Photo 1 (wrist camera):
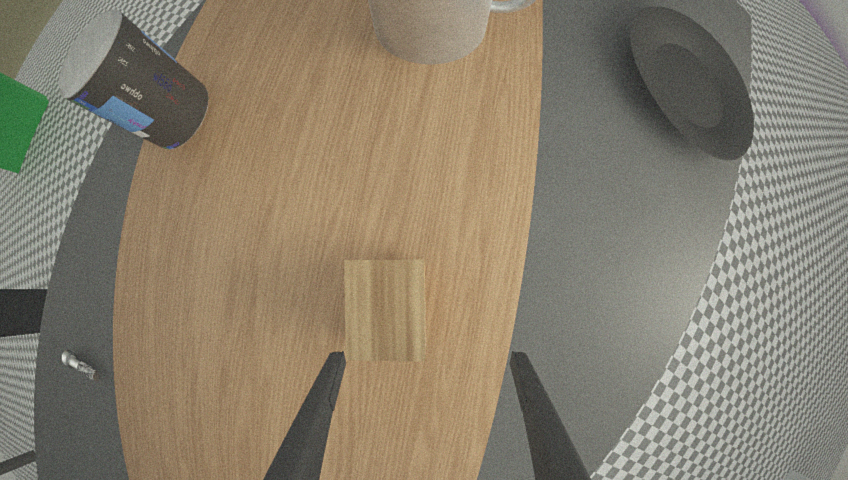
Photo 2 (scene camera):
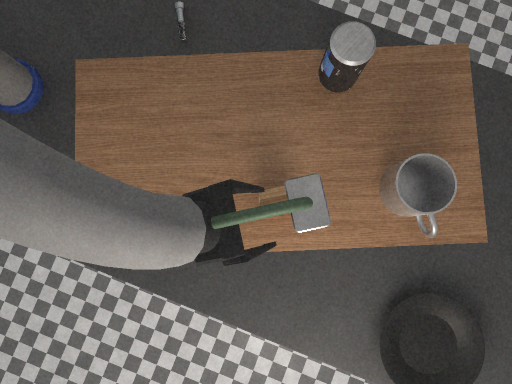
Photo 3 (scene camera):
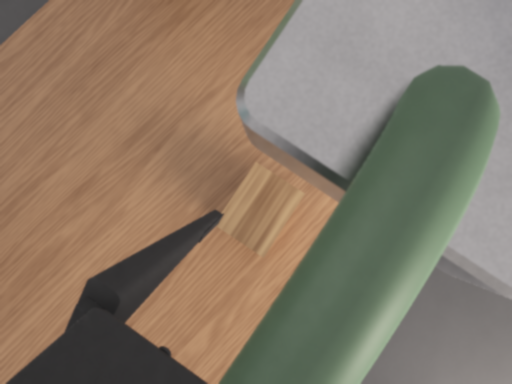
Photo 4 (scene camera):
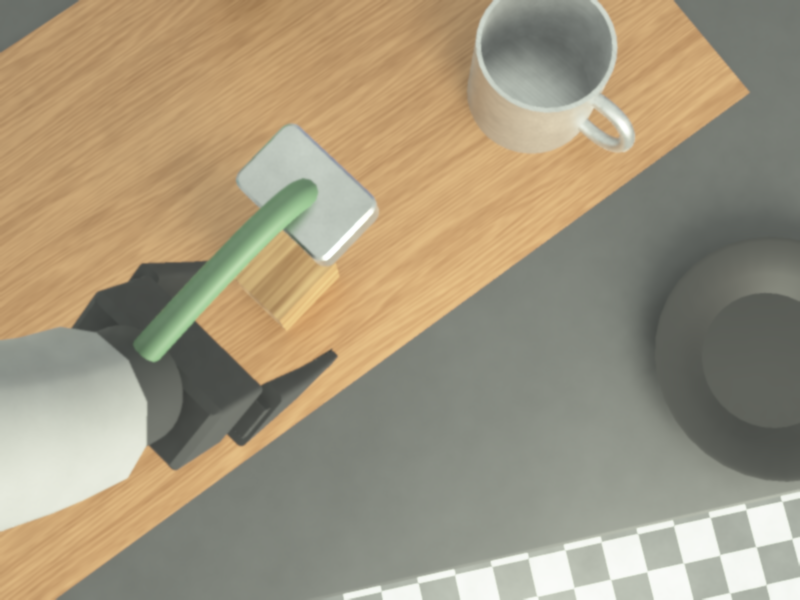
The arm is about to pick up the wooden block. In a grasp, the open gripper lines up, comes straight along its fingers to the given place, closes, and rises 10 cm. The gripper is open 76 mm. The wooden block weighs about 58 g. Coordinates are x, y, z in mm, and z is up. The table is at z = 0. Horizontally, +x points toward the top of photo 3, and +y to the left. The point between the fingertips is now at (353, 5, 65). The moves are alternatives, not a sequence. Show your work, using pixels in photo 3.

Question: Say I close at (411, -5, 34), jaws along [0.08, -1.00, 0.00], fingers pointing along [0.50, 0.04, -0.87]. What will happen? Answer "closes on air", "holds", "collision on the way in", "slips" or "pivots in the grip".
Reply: Open fingertips: (231, 173) and (335, 164)
Their height above the table: 34 mm
Way in: clear.
The fingers overlap it by 15 mm from their tips.
They meet a corner or a slope.
That's too steep for friction to hold.
Answer: slips

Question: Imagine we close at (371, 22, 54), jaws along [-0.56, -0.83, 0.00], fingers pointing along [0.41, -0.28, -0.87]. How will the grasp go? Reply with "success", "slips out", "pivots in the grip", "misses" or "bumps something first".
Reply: Open fingertips: (198, 192) and (293, 256)
Their height above the table: 54 mm
Way in: clear.
Between the pads: nothing. They close 7 mm short of it.
Answer: misses
